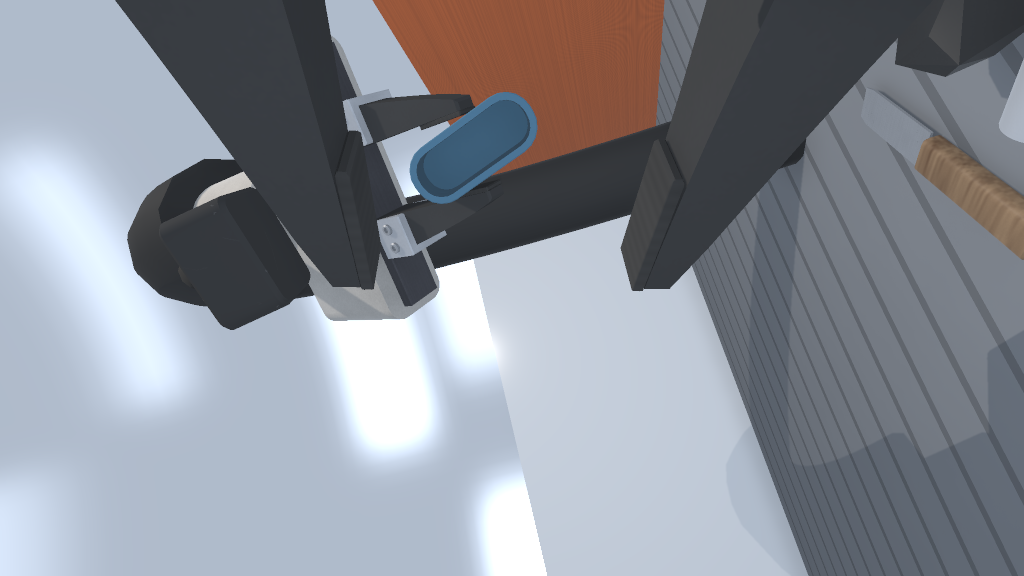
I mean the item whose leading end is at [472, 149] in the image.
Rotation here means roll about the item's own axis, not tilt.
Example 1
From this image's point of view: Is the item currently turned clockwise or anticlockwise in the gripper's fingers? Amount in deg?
Anticlockwise, 15 degrees

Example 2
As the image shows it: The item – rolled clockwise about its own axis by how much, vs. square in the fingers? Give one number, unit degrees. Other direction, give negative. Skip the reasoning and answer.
-15

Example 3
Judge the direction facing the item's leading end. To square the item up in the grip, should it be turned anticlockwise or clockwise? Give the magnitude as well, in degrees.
Clockwise, 15 degrees

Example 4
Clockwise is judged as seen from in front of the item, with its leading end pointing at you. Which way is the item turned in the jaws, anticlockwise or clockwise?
Anticlockwise
